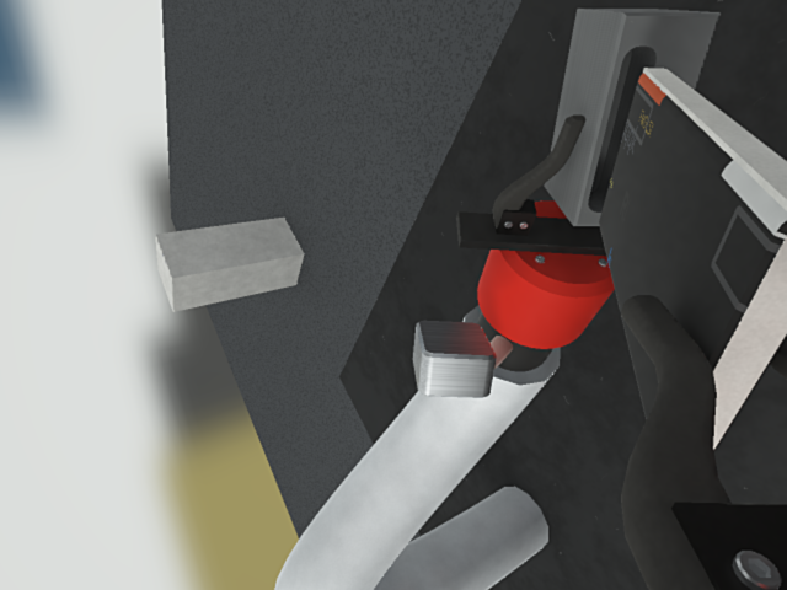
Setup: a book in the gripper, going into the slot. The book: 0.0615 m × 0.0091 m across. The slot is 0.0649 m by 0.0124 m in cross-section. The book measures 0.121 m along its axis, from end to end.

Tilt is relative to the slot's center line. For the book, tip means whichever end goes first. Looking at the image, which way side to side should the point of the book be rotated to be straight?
Left
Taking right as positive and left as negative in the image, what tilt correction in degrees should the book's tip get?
-13.4°
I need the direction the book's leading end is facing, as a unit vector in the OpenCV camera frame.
[0.25, -0.56, 0.79]
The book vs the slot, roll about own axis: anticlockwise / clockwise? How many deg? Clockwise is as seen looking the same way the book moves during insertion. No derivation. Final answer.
0.0 degrees
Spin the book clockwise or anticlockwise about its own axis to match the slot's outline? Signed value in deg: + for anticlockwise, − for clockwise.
0.0
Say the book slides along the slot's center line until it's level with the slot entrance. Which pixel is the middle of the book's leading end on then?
(615, 146)
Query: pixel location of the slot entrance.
(619, 137)
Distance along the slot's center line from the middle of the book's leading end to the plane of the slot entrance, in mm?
13.8 mm
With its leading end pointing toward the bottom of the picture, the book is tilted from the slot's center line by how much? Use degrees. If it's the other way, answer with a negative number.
-2.0
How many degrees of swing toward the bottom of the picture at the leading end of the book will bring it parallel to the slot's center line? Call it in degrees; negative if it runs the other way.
2.0
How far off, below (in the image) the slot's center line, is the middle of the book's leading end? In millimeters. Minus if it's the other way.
3.8
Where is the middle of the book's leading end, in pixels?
(629, 156)
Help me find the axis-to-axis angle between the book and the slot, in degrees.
13.6 degrees
